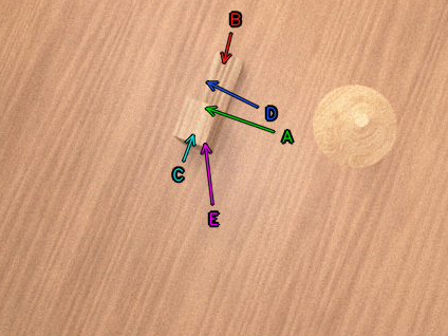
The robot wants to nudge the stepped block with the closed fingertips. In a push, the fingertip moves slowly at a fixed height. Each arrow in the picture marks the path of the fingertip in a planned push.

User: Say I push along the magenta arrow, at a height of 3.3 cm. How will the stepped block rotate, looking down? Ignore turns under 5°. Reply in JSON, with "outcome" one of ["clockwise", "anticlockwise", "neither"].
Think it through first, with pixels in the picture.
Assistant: The push goes from [212, 204] to [205, 144].
In the picture, it goes mostly up.
The center of mass is at [206, 114].
The push's line passes through the center of mass.
Pushing up, through the center of mass, slides it with almost no turn.
Answer: {"outcome": "neither"}
